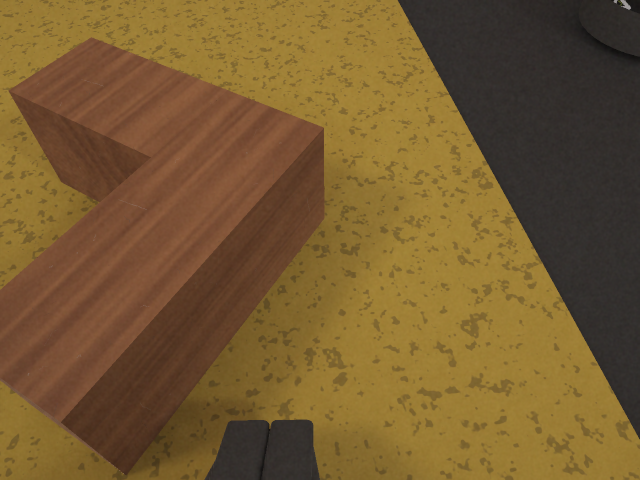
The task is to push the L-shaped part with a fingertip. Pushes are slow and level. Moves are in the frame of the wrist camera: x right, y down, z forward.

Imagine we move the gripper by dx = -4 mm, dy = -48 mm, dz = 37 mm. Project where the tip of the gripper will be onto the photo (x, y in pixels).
(267, 203)

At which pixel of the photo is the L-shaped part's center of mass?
(163, 211)

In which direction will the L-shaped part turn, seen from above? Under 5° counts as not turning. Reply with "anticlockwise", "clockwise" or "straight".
anticlockwise

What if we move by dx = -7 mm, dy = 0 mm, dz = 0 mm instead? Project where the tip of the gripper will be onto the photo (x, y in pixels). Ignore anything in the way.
(234, 443)
